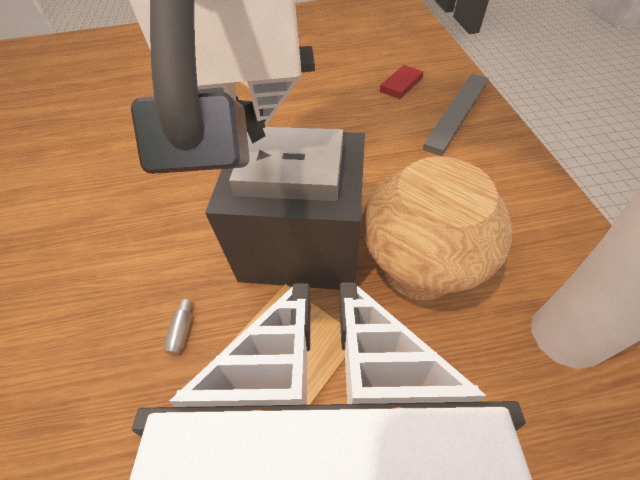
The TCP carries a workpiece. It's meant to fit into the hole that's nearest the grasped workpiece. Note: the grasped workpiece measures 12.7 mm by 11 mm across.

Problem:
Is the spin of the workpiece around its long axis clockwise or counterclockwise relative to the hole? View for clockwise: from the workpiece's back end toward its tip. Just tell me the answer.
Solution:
counterclockwise

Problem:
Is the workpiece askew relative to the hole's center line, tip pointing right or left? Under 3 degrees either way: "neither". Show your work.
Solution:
Tip at x=257, y=138
30 mm back along its center line: x=243, y=104
If it were straight, that would be at x=249, y=104
The difference has a component of 5.8 px left
At about 1.38 px/mm, that's 5.8 / 1.38 = 4.2 mm
Its back end leans asin(4.2 / 30) = 8° that way, so its tip points right
So: right

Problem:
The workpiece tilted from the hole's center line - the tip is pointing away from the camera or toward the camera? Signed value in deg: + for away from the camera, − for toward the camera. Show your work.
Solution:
If it were straight, the workpiece would be seen about 53° from end-on
It's seen about 56° from end-on
Its back end leans 56 - 53 = 3° away from the camera, so its tip points toward the camera
So: -3

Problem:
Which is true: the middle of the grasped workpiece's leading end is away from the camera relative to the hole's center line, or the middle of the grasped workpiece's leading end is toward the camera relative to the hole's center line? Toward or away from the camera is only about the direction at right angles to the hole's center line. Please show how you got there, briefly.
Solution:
Tip at x=257, y=138, hole at x=262, y=155
Gap along the axis ≈ 13.6 mm
Pushed straight in, it lands at x=260, y=151
Its miss has a component of 4.2 px away from the camera
Scale that way ≈ 0.8 px/mm
Offset = 4.2 / 0.8 = 5.2 mm
So: away

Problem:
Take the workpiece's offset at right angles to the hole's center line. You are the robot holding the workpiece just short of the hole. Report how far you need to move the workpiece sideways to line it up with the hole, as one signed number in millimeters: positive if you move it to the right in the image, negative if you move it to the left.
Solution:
+1.2 mm

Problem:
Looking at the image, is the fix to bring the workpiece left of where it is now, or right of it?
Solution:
The fix is to bring it right.
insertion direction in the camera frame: [0.04, 0.58, 0.81]
